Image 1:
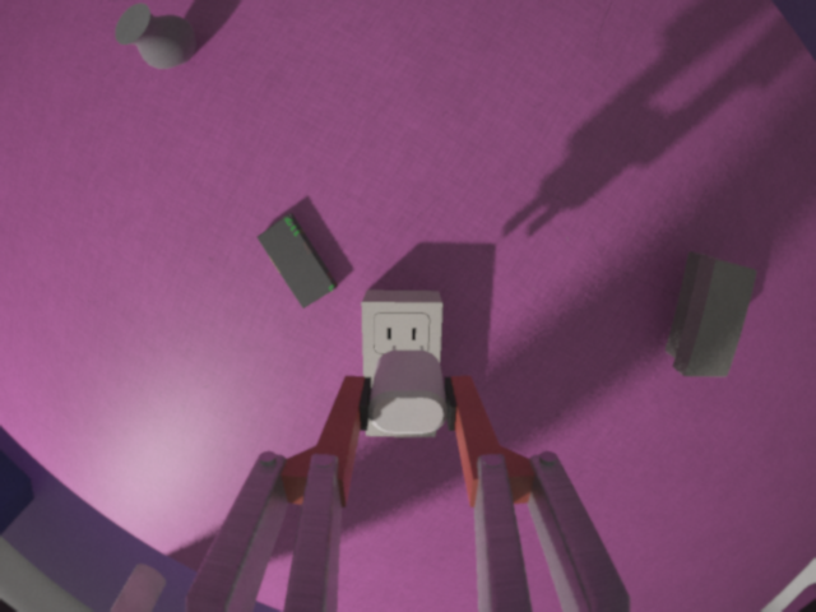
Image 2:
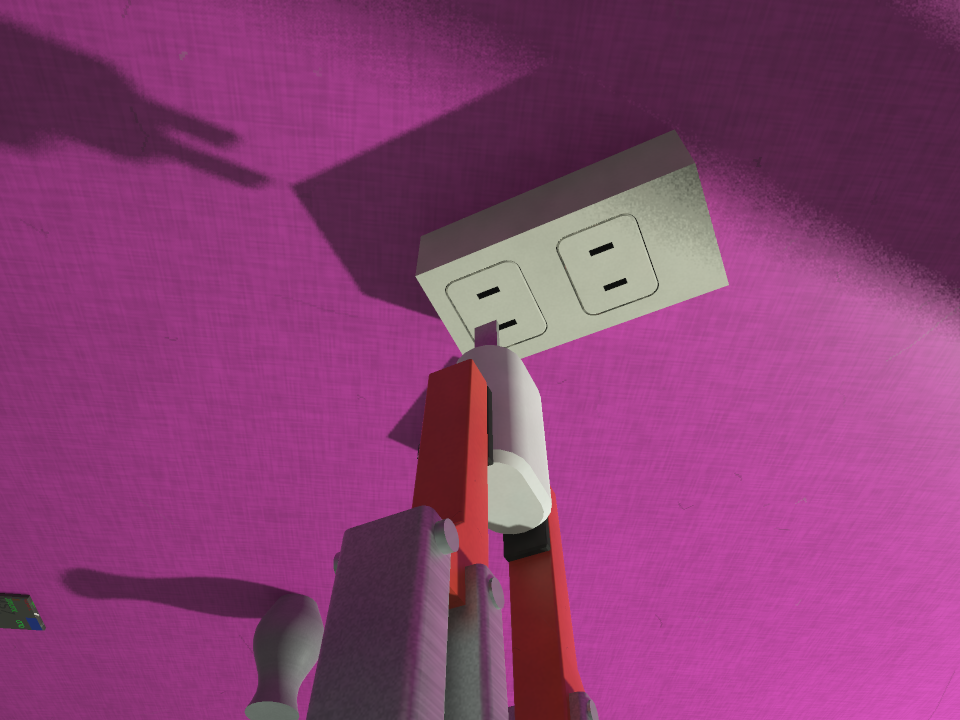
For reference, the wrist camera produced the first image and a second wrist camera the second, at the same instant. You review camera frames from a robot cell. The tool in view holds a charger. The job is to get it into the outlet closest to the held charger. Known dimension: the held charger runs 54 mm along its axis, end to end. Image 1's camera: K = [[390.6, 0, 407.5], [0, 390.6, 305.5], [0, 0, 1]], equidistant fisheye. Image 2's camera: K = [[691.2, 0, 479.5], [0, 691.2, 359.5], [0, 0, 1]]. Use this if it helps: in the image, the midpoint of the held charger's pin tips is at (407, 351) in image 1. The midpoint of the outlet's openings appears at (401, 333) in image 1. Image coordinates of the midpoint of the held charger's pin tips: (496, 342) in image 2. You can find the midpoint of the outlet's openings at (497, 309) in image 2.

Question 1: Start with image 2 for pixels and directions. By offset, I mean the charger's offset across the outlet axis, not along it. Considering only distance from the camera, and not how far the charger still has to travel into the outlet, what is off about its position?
It is too close to the camera
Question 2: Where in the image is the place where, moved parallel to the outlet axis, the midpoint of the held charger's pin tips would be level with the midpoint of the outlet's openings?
(495, 299)
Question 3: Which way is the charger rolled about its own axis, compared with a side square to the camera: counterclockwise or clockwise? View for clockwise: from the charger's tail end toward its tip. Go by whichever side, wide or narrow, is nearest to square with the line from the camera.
counterclockwise
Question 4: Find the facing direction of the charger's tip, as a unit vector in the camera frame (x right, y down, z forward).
[0.00, -0.62, 0.78]
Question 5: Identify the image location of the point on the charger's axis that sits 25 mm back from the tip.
(498, 404)
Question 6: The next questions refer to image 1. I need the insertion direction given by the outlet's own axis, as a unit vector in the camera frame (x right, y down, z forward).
[0.00, -0.29, 0.96]
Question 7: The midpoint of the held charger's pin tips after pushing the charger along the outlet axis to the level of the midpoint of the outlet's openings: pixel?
(407, 335)
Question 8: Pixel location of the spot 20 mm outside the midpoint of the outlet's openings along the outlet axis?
(400, 349)
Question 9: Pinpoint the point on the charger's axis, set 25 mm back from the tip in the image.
(407, 376)
